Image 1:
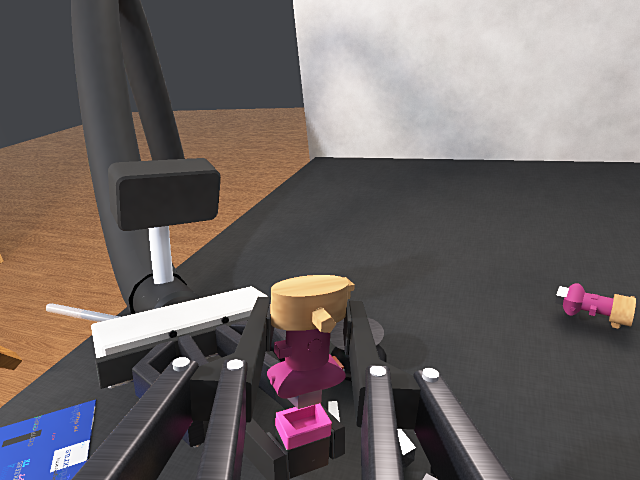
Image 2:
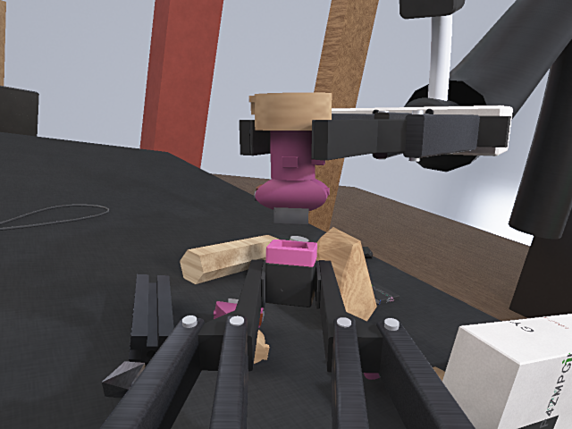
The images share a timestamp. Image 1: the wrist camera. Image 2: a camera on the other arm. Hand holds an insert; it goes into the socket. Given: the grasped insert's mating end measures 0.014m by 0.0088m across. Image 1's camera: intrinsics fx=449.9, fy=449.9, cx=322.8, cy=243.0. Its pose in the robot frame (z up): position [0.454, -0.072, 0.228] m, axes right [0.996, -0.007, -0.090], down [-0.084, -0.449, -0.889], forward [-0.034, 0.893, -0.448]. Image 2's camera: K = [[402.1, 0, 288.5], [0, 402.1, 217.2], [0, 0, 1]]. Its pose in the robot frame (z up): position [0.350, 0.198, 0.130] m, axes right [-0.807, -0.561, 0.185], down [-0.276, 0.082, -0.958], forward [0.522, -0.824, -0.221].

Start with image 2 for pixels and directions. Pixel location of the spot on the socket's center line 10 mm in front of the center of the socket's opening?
[293, 220]
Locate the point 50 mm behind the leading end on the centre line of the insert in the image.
[292, 95]
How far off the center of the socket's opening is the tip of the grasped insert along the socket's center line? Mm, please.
9.5 mm
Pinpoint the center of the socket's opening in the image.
[292, 244]
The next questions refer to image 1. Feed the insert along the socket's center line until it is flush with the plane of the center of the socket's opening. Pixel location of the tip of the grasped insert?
[304, 417]
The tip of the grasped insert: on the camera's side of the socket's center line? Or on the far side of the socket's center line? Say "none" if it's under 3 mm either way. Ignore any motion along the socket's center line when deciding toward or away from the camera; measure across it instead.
none
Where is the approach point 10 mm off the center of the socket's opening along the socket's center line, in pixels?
[304, 398]
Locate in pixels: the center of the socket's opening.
[303, 417]
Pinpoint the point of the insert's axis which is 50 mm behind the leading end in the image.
[310, 286]
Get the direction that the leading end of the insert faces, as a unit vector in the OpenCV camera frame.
[-0.06, 0.94, 0.34]
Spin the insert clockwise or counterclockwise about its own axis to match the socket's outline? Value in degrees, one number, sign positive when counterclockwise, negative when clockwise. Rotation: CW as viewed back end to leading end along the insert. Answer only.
0
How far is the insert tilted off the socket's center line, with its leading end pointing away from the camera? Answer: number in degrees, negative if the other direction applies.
-4
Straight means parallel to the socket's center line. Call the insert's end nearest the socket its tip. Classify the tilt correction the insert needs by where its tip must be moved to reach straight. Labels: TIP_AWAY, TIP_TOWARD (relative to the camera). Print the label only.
TIP_AWAY
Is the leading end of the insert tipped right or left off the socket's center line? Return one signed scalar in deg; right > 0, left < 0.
0
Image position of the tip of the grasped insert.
[305, 399]
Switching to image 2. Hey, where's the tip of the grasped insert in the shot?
[292, 222]
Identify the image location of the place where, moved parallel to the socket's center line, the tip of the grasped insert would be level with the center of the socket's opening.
[291, 244]
